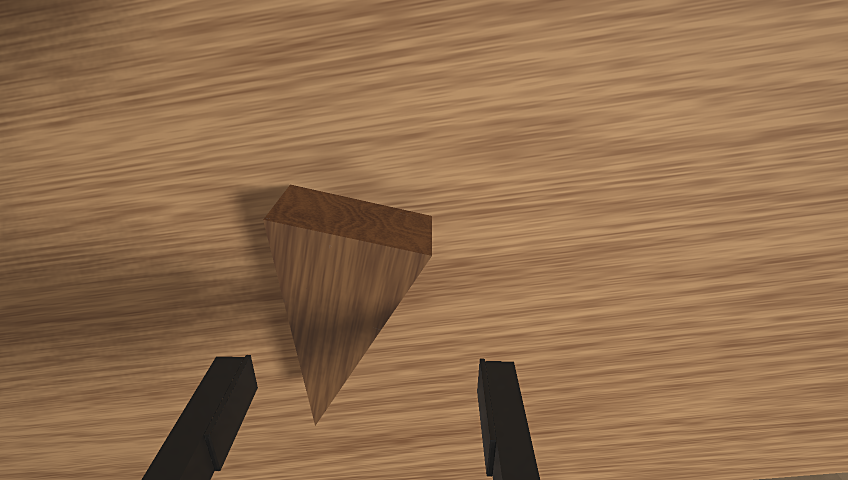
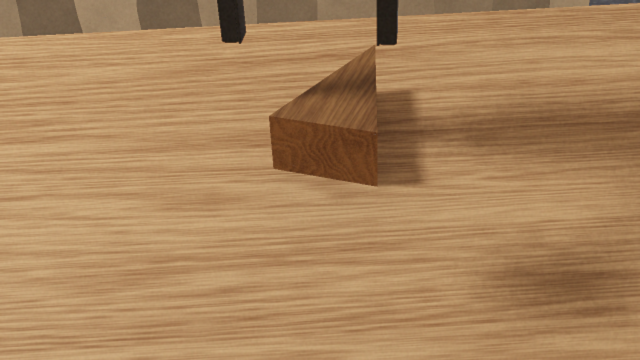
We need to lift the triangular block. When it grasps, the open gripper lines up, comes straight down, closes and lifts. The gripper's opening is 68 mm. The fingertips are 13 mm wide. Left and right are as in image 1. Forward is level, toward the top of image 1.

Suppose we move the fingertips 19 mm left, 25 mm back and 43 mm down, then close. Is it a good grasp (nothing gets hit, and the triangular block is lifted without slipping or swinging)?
Yes.

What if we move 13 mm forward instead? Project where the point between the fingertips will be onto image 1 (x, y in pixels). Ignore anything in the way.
(363, 339)

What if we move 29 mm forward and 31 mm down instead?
(373, 239)
